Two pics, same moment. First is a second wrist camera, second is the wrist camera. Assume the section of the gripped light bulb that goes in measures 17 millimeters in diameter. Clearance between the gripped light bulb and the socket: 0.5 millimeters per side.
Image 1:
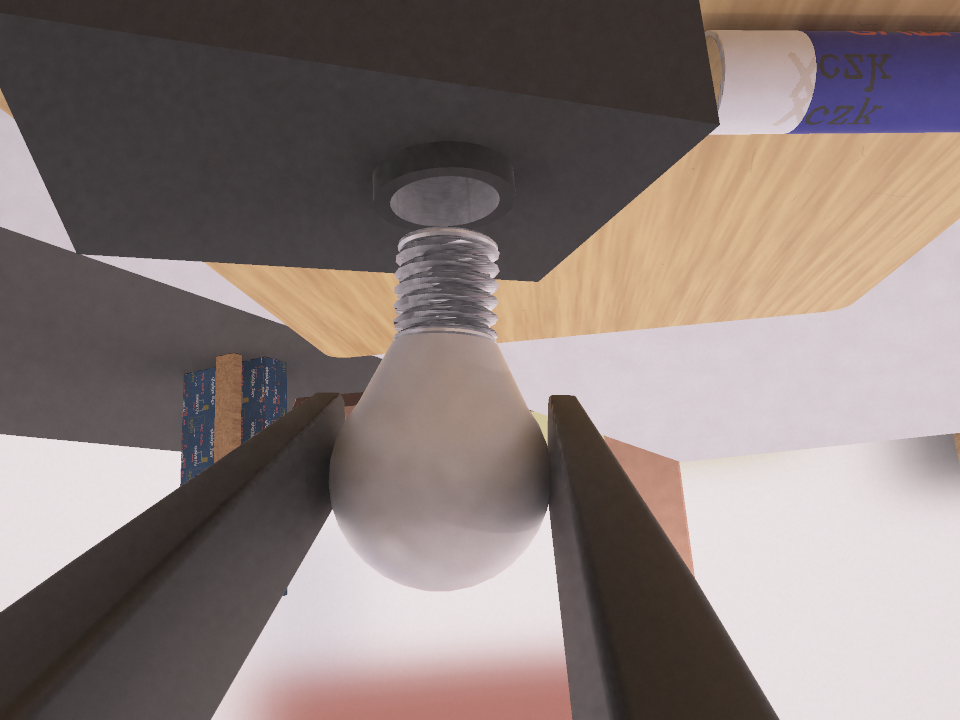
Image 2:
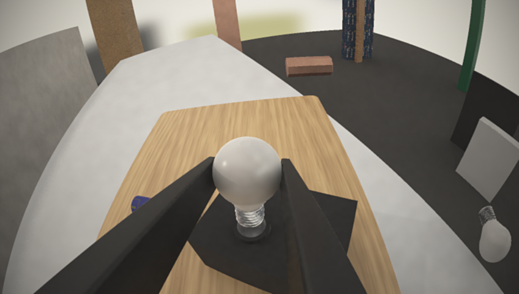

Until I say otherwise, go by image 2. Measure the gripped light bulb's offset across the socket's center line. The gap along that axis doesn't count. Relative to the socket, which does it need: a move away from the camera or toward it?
toward
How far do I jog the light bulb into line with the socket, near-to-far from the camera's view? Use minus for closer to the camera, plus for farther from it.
-1.4 mm
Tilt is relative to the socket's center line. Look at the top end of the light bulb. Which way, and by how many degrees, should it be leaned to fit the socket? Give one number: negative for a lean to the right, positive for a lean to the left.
+5°
